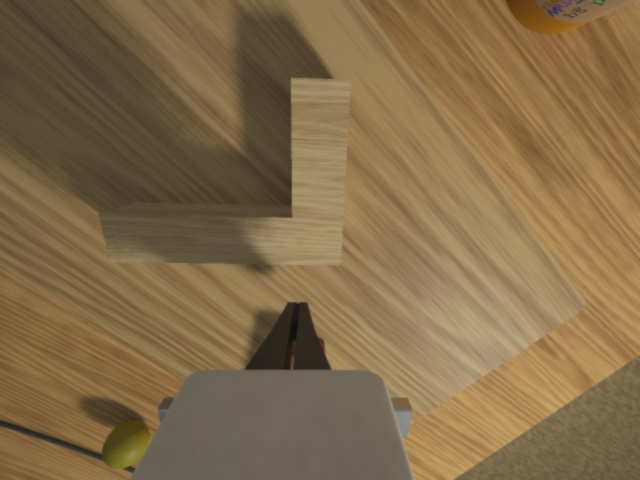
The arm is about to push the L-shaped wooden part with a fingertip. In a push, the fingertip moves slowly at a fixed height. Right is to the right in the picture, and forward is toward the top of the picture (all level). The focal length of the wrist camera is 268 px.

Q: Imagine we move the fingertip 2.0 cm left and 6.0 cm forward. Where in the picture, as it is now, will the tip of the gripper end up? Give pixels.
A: (260, 221)

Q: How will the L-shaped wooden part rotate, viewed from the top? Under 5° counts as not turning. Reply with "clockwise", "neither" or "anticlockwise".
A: neither
